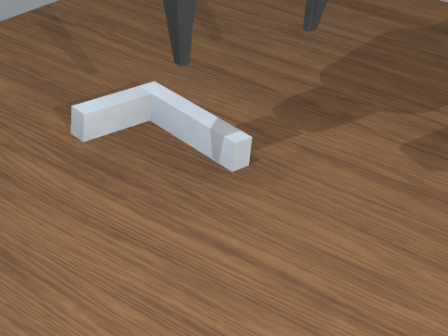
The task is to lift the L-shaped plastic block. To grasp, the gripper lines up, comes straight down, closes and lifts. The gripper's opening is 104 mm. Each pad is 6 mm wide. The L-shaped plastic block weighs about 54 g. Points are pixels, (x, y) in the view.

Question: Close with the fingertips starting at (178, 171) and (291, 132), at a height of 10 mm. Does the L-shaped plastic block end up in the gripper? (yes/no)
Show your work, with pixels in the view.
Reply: Way in: clear.
The fingers overlap it by 12 mm from their tips.
Width at the pads: 15 mm
Once gripped, the pads press on it head-on.
Weight: about 54 g
Center of mass: (161, 120), 65 mm horizontally from the middle of where it's gripped
The pads can hold that.
Answer: yes
